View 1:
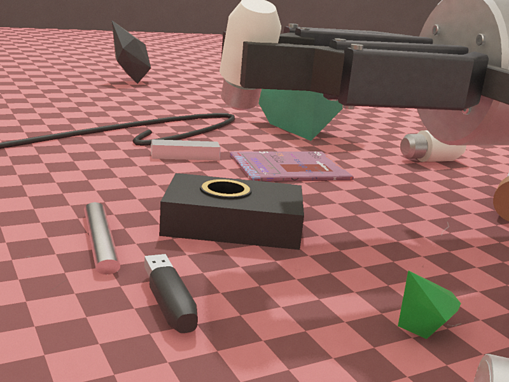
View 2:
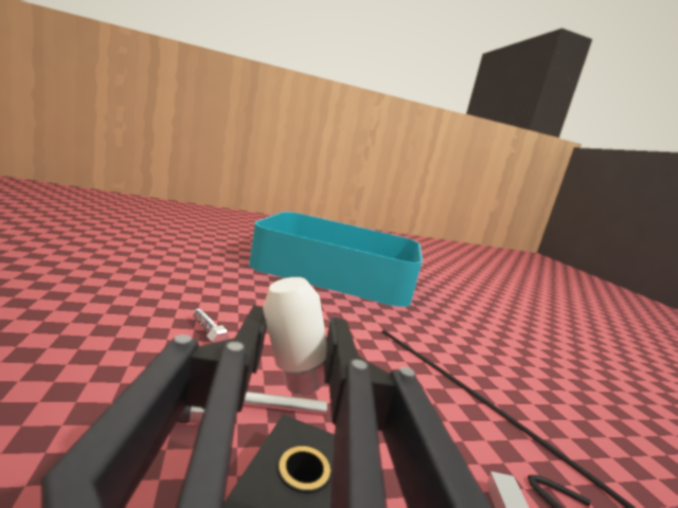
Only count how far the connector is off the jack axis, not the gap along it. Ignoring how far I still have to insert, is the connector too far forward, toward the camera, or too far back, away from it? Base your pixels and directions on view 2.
It's too far forward.

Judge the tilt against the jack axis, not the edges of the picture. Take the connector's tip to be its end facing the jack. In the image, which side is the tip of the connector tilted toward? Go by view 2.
Right

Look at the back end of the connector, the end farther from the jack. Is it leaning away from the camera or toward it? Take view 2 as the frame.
Toward it

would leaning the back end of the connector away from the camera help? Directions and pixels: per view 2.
yes

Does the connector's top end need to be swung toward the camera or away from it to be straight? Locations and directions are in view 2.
The top end needs to be swung away from the camera.

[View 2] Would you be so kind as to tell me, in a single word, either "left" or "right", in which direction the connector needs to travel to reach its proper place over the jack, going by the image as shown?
right

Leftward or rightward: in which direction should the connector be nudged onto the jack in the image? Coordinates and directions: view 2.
Rightward

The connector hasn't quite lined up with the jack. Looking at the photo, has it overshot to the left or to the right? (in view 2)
It has overshot to the left.
